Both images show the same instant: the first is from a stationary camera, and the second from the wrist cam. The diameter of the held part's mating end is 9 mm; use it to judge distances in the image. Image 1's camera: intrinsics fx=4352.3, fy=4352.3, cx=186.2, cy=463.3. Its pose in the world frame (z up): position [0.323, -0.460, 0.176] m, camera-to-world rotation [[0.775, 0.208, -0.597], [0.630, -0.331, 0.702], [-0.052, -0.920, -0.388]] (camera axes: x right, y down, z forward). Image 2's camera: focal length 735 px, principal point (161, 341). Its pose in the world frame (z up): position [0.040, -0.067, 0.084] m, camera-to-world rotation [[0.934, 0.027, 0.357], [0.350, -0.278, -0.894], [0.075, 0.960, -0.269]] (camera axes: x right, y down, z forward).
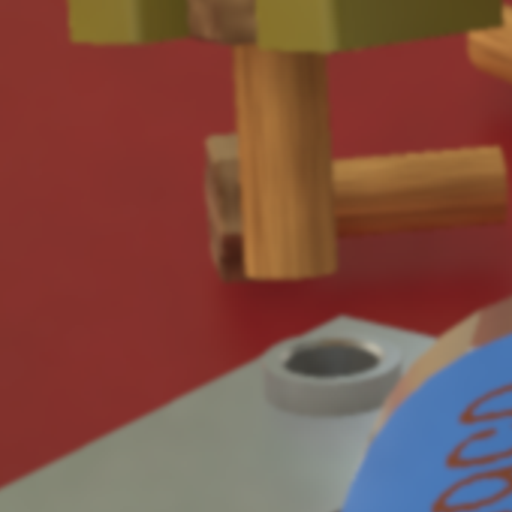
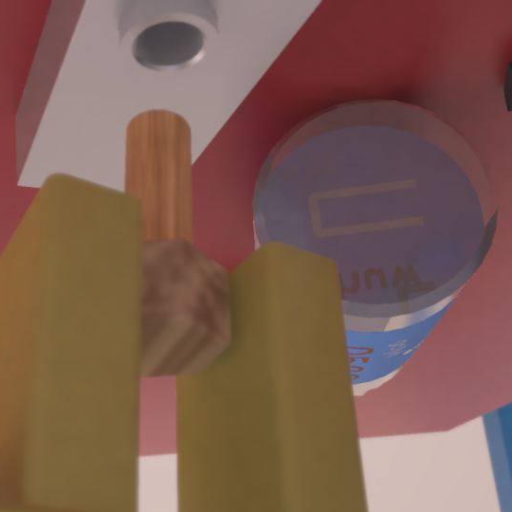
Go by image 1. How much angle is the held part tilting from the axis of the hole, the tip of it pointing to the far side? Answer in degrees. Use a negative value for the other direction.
-12
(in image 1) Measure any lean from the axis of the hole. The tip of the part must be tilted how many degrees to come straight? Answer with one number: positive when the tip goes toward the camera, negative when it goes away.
-12°
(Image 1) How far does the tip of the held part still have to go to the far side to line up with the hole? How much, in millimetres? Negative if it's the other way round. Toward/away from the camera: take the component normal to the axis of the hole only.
3.3
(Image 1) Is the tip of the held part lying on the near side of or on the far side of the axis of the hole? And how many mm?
3.3 mm to the near side
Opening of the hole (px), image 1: (331, 357)
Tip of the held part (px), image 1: (291, 271)
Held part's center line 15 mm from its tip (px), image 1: (283, 117)
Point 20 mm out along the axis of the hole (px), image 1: (323, 165)
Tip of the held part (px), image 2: (158, 133)
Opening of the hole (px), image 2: (169, 47)
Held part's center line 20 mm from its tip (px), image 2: (158, 253)
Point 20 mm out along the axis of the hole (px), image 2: (182, 179)
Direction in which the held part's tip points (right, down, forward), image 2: [0.00, -0.89, 0.45]
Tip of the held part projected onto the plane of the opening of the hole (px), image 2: (153, 68)
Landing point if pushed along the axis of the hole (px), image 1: (296, 371)
